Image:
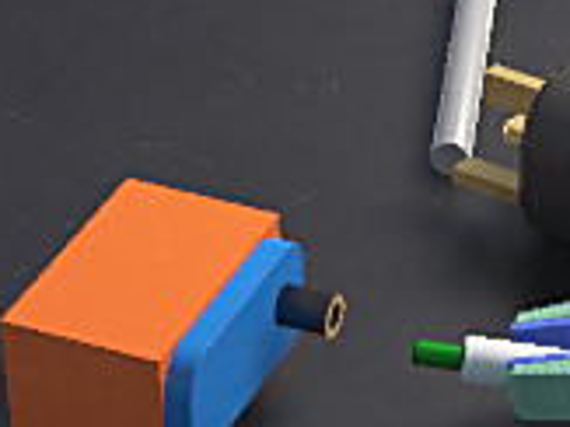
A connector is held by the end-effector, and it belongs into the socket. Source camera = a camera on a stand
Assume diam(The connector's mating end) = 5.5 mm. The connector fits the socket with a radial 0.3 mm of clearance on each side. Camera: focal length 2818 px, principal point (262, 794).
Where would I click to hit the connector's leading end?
(412, 351)
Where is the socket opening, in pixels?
(334, 316)
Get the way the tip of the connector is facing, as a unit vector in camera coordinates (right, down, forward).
[-0.99, -0.15, 0.02]
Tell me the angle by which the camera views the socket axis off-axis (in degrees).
71°
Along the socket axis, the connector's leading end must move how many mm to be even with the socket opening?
18.8 mm
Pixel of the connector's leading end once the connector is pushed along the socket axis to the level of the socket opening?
(330, 330)
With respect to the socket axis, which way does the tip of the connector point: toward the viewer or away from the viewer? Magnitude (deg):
Unclear from this view: somewhere between 36° toward and 9° toward. A closer look or another angle would help.
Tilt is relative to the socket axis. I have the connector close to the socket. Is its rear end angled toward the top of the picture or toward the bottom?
Top
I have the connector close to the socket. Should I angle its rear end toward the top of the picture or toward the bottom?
Bottom
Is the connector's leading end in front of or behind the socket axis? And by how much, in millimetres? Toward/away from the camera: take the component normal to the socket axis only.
Can't tell exactly from this view: somewhere between 8.0 mm in front and 2.0 mm behind. I'd look again from closer, or from another side.
